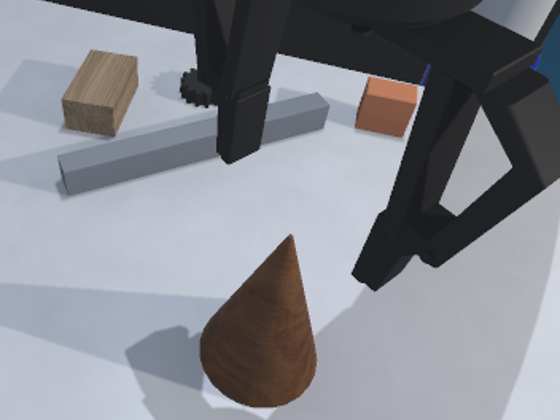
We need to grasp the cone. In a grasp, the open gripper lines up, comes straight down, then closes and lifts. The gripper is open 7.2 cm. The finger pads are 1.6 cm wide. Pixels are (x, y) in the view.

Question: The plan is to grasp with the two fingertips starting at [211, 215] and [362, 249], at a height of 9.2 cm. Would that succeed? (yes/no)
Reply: no
